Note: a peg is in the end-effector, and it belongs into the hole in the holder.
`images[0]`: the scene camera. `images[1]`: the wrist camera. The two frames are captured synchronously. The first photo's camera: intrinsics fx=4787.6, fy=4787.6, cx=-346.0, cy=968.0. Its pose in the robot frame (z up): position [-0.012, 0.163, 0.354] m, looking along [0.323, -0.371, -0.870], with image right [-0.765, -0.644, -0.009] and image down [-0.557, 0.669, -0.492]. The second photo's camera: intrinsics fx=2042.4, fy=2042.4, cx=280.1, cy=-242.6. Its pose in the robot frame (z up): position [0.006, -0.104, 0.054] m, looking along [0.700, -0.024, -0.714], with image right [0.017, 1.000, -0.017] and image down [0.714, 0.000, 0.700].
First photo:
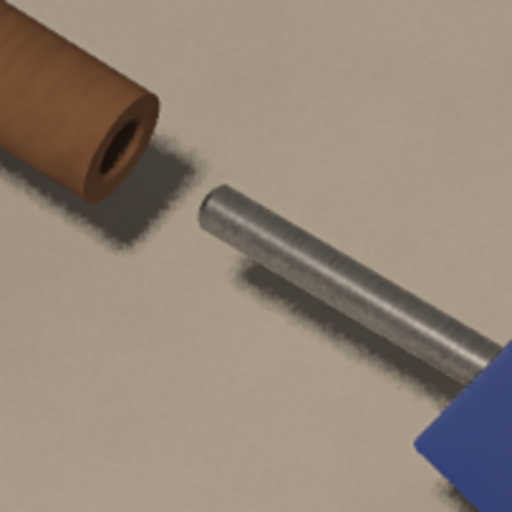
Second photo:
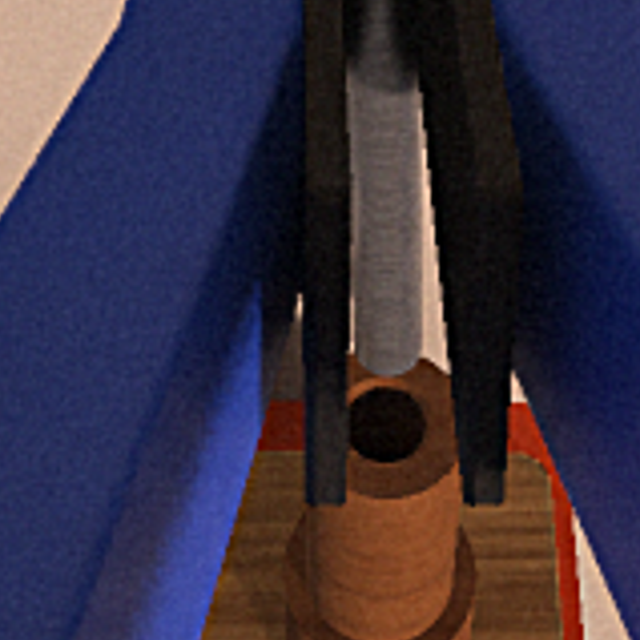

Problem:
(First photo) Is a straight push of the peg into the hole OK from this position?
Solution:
Yes. It's lined up and straight, so push it straight in.
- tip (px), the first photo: (208, 202)
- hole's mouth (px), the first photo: (121, 148)
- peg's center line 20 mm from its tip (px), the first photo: (376, 302)
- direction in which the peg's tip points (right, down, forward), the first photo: [-0.79, -0.53, 0.31]
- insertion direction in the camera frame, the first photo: [-0.76, -0.56, 0.32]
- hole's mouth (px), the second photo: (385, 420)
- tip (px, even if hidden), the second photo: (388, 349)
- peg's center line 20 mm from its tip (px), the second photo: (384, 194)
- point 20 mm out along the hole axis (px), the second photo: (390, 281)
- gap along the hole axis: 11 mm
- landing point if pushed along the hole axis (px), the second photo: (385, 421)
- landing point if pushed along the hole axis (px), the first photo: (121, 148)
